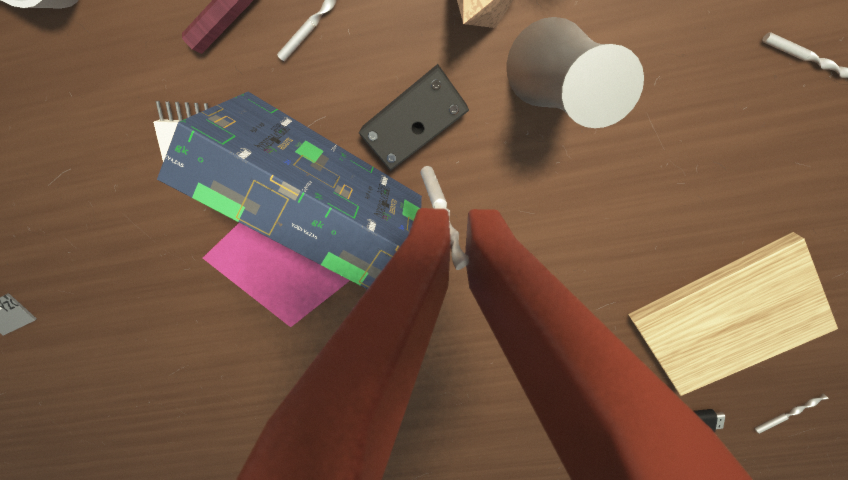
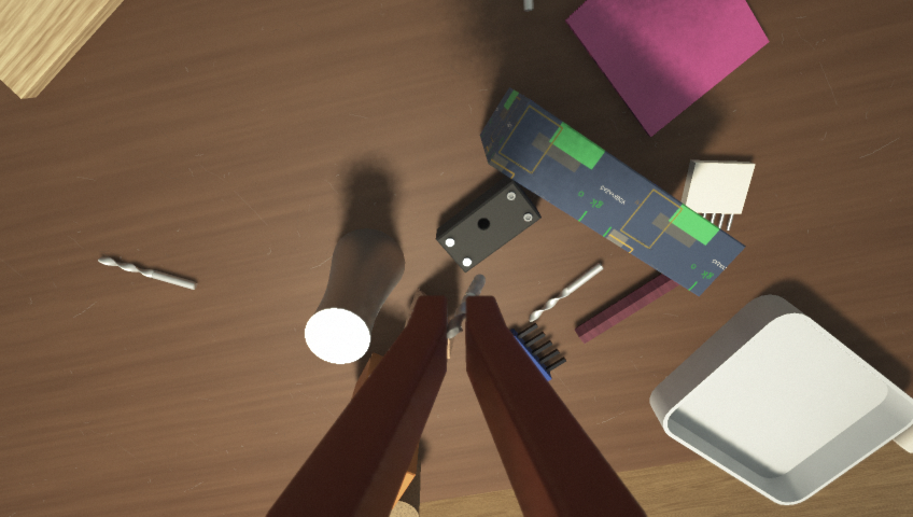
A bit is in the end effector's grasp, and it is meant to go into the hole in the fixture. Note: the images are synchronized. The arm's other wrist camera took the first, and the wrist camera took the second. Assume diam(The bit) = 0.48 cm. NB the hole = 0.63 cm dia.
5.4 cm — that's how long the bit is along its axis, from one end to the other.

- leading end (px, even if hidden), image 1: [426, 171]
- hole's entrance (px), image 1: [417, 128]
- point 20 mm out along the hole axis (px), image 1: [416, 138]
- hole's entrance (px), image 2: [483, 223]
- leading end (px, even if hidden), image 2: [480, 279]
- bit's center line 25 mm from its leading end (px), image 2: [469, 300]
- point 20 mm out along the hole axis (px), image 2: [486, 237]
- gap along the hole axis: 67 mm
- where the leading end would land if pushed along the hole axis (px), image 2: [474, 224]
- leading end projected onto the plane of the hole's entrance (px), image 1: [427, 128]
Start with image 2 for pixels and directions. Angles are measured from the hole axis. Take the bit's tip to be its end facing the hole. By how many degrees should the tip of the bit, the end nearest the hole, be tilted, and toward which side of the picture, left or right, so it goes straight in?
10° to the left
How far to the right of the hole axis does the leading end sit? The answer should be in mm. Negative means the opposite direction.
-5
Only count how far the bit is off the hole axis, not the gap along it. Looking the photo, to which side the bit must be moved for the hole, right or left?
Right
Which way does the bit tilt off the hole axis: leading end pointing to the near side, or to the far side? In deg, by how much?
far side, 11°
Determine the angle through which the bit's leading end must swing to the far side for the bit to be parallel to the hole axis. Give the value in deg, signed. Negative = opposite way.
-11
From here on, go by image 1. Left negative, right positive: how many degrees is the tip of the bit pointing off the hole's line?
-11°
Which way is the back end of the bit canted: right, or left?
It's canted right.
